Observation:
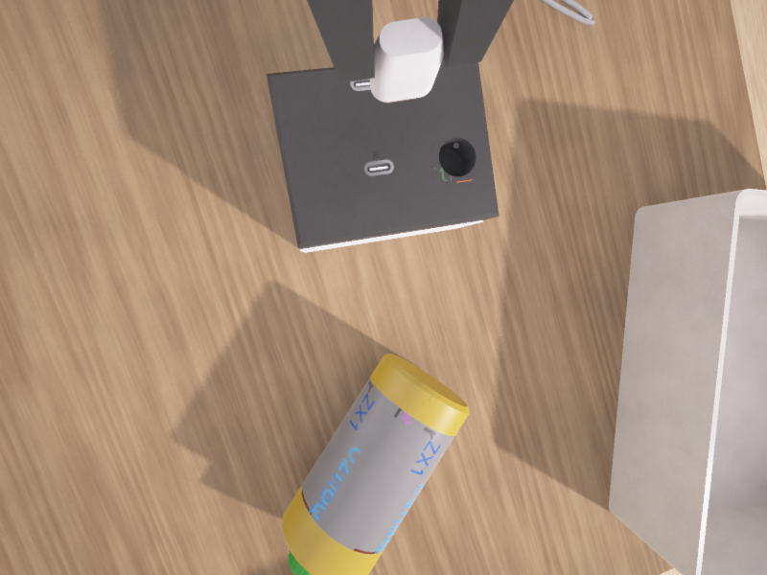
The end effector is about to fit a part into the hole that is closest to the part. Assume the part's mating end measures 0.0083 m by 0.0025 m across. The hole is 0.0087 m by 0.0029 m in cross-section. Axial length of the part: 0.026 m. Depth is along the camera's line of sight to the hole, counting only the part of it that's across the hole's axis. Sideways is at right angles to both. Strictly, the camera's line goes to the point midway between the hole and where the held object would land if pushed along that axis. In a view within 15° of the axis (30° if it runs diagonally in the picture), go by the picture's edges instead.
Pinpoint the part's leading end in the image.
[398, 96]
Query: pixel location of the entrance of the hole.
[379, 167]
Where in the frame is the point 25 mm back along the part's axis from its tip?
[410, 39]
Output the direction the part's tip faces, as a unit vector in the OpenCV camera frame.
[-0.04, -0.09, 1.00]
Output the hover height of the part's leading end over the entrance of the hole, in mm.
44.2 mm
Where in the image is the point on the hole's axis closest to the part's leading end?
[402, 125]
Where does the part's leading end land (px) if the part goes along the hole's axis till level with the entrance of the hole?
[376, 148]
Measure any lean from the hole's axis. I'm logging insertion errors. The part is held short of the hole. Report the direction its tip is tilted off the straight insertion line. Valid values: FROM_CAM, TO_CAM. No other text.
FROM_CAM
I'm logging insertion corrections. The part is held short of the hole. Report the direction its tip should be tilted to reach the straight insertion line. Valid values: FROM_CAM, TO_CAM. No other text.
TO_CAM
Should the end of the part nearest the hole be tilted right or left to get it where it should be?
left
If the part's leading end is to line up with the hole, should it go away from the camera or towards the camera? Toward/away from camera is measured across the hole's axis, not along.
towards
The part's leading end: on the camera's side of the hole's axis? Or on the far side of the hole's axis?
far side
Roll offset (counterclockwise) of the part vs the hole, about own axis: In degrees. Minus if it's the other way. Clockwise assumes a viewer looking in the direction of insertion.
0
